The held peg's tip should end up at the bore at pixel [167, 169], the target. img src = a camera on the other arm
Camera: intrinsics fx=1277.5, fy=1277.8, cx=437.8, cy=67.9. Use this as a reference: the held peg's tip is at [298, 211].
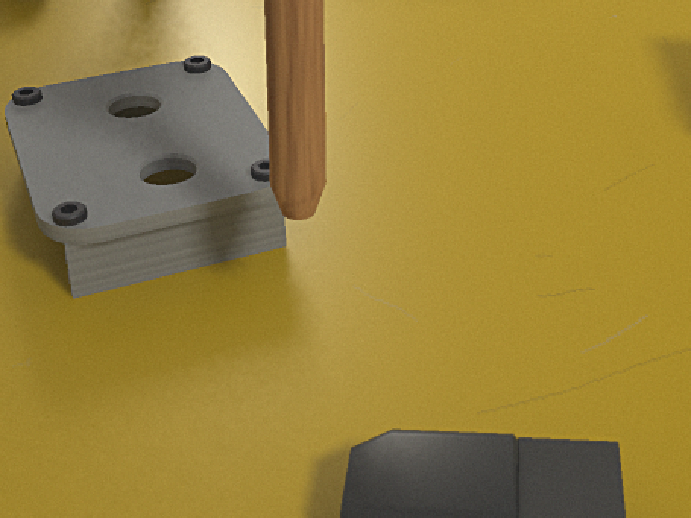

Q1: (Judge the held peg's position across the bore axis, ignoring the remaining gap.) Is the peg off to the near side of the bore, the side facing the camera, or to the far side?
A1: near
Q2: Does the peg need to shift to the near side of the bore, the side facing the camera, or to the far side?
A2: far
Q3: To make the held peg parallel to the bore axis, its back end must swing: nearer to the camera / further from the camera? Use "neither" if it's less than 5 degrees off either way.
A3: neither
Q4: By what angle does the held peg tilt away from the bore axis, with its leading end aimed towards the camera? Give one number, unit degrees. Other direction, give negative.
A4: 1
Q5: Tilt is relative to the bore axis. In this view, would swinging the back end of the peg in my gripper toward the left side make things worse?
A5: No
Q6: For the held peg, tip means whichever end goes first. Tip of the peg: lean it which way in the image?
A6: Right
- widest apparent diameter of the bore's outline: 58 px
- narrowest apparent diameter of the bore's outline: 28 px
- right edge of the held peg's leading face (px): [315, 210]
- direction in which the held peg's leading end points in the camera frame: [-0.03, 0.91, 0.41]
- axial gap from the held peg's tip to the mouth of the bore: 10.6 mm
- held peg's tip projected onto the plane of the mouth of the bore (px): [301, 263]
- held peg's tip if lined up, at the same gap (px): [162, 122]
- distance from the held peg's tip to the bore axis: 44.2 mm
